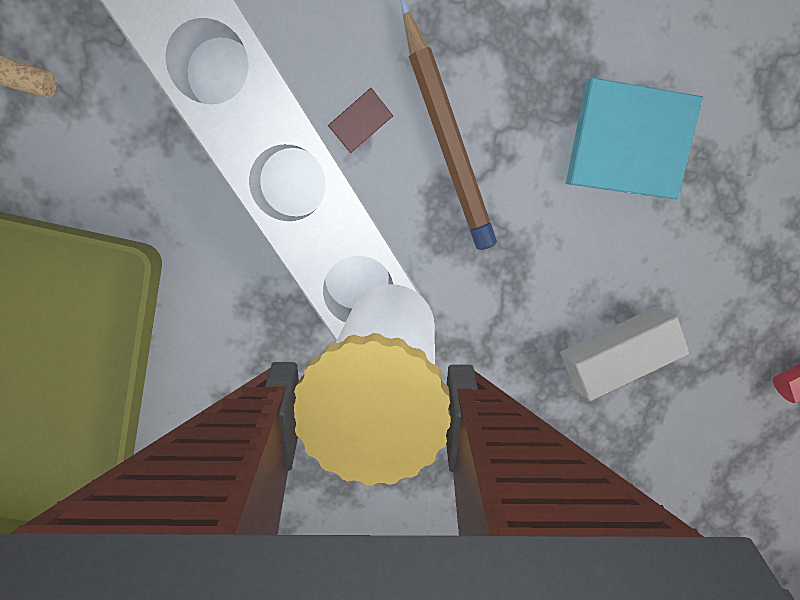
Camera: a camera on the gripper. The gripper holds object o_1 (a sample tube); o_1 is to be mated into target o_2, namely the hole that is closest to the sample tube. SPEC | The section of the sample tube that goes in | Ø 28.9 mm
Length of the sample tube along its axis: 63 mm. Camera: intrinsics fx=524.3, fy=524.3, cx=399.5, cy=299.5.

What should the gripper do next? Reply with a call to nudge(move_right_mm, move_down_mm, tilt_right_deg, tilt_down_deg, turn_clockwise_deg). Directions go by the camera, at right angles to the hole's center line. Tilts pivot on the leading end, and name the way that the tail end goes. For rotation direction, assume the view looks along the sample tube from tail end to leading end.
nudge(-10.2, -2.4, 9, -3, 0)
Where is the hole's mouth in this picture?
(358, 290)
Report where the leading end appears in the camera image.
(391, 324)
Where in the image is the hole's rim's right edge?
(393, 290)
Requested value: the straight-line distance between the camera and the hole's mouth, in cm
22.1 cm
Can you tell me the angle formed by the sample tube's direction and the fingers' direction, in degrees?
16
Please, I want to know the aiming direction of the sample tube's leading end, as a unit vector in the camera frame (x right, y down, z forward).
[0.06, -0.28, 0.96]
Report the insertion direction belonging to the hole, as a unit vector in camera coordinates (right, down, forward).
[-0.10, -0.23, 0.97]
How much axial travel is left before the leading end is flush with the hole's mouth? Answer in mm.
Hard to tell from nearly end-on: probably 29 to 52 mm. A side view would settle it.
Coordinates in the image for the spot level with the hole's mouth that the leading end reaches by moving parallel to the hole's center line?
(383, 295)
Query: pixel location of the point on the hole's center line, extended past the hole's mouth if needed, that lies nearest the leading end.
(361, 318)
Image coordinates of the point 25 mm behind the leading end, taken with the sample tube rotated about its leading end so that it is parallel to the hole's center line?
(399, 347)
